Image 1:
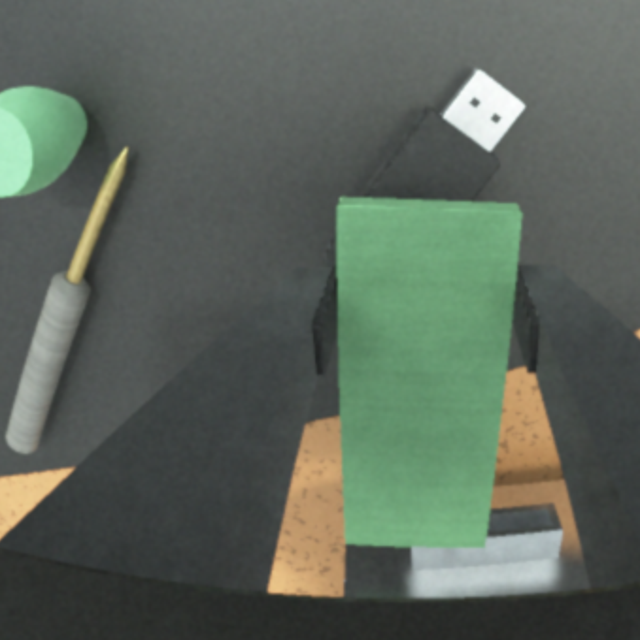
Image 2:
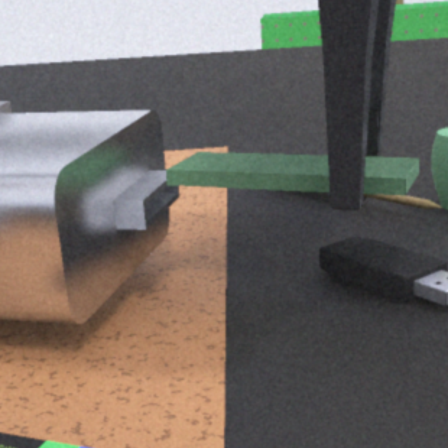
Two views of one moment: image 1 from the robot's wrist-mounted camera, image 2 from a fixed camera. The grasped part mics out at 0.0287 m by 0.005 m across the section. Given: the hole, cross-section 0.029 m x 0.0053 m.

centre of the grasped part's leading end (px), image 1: (415, 539)
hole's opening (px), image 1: (485, 523)
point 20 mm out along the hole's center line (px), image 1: (489, 455)
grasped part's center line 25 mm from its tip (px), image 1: (419, 448)
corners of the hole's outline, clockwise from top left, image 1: (418, 519), (547, 508), (552, 524), (420, 536)
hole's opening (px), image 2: (162, 198)
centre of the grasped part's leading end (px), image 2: (182, 167)
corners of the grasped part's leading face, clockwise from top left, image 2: (165, 169), (197, 151), (198, 166), (166, 185)
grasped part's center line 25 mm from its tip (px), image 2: (257, 170)
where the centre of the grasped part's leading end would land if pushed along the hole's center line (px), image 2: (176, 167)
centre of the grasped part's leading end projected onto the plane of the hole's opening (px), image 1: (415, 545)
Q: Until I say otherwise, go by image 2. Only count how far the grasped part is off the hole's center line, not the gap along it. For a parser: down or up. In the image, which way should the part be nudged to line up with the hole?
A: down
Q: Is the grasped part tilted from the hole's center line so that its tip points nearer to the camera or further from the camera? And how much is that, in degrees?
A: further, 2°
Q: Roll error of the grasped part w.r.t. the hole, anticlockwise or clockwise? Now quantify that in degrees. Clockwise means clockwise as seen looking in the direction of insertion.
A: clockwise, 4°
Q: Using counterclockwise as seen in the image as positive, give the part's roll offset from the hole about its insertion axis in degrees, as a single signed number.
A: -4
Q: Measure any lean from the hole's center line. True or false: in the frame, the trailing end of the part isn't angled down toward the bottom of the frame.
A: False
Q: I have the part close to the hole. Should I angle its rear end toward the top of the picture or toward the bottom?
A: Top
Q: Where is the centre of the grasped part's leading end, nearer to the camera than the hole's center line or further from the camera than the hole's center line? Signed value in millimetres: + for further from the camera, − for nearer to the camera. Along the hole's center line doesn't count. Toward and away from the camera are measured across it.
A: +13
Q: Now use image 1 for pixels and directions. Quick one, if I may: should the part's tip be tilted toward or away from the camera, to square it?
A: Away
